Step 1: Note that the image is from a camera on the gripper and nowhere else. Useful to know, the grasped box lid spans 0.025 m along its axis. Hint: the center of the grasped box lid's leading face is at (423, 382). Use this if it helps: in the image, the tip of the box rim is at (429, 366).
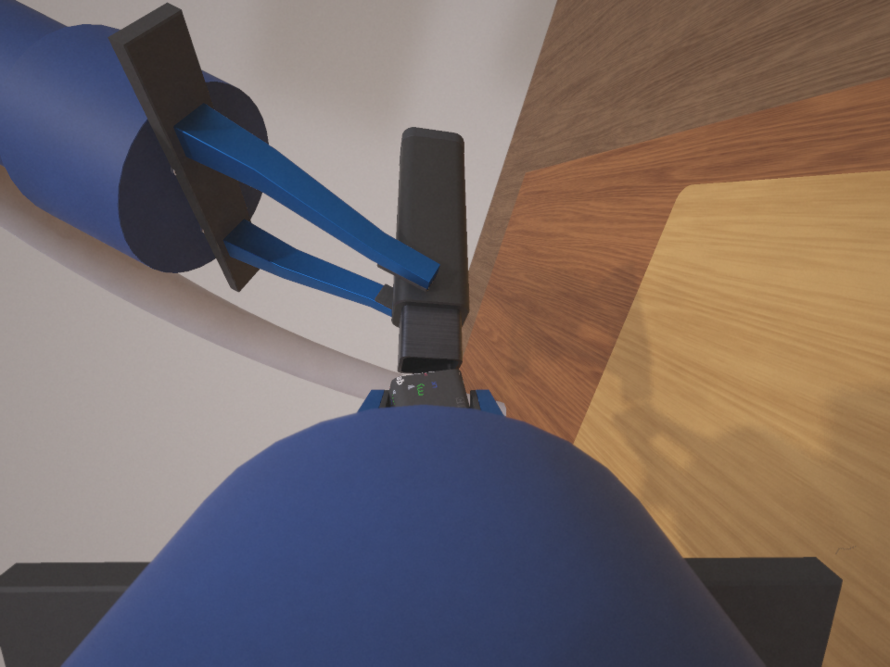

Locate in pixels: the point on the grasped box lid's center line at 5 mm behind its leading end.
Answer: (426, 395)
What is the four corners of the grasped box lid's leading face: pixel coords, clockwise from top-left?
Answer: (391, 376), (462, 367), (451, 388), (387, 397)
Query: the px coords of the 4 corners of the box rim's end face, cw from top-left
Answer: (400, 355), (464, 359), (454, 376), (396, 373)
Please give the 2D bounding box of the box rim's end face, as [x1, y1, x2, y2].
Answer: [396, 355, 464, 376]
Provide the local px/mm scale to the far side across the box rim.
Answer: 1.0
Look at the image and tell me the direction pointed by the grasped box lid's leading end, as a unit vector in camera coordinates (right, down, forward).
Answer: [-0.22, -0.87, 0.44]
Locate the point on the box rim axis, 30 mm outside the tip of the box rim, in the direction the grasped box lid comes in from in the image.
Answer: (428, 447)
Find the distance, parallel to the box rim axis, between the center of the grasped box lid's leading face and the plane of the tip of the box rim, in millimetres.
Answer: 4.6 mm
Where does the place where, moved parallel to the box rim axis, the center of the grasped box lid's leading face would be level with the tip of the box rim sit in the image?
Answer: (424, 371)
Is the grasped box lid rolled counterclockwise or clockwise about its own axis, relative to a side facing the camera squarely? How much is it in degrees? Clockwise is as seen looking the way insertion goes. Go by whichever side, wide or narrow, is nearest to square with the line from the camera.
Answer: Clockwise, 13°
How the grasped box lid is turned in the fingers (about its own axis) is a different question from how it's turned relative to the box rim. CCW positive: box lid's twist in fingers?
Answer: -10°
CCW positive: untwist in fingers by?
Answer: +10°
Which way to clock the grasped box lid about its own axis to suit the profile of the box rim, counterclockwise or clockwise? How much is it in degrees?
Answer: Counterclockwise, 1°
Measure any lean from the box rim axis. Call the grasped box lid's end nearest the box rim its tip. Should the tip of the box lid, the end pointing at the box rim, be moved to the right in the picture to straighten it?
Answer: Yes
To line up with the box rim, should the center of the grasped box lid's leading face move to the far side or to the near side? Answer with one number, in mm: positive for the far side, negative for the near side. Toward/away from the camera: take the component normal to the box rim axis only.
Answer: -5.0
